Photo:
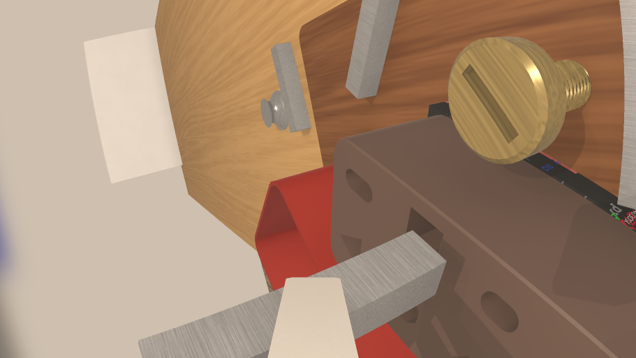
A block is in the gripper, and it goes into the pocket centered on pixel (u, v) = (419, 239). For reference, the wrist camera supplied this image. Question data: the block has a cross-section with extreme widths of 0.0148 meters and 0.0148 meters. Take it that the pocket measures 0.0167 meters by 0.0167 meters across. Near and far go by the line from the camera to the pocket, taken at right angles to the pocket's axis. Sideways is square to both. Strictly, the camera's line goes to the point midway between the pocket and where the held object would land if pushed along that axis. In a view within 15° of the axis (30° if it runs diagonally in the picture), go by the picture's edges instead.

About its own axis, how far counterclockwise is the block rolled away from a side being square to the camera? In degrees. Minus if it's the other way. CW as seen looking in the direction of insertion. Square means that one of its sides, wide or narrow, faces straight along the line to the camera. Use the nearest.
31
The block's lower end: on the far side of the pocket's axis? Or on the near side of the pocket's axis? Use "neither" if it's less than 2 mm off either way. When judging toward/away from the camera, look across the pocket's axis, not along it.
Near side
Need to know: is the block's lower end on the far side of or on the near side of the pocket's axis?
Near side
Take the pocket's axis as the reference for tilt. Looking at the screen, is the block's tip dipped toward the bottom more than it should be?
No
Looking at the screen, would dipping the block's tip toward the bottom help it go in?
Yes
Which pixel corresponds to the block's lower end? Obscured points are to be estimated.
[425, 262]
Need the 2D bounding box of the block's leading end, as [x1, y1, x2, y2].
[406, 231, 446, 292]
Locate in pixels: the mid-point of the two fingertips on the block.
[313, 307]
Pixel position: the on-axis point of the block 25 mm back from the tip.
[355, 298]
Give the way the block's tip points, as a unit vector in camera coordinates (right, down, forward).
[0.87, -0.27, 0.41]
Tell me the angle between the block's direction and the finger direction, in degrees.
61
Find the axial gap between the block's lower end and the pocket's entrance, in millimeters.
11.8
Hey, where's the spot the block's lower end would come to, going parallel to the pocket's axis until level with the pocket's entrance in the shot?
[452, 248]
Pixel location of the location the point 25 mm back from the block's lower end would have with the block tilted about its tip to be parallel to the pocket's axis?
[354, 295]
